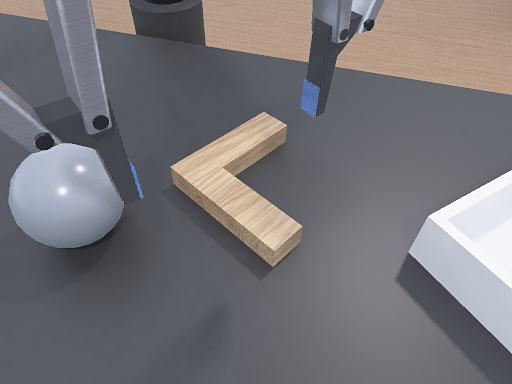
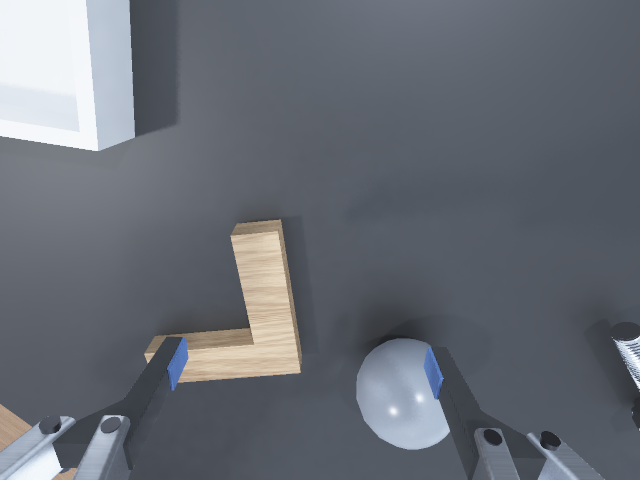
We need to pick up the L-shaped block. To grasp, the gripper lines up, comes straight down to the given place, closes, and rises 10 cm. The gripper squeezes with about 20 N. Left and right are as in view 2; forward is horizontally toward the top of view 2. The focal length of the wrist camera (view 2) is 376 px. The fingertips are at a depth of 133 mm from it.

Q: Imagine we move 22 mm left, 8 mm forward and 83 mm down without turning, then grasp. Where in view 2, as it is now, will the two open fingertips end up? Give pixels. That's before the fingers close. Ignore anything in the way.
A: [193, 233] and [348, 239]

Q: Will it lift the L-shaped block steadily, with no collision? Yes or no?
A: Yes

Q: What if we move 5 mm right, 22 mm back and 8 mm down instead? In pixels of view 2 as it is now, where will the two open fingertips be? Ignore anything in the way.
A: [213, 378] and [425, 385]

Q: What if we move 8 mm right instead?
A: [209, 347] and [447, 356]

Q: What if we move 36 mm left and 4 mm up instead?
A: [77, 355] and [322, 364]

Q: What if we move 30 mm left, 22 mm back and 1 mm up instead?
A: [115, 395] and [340, 403]
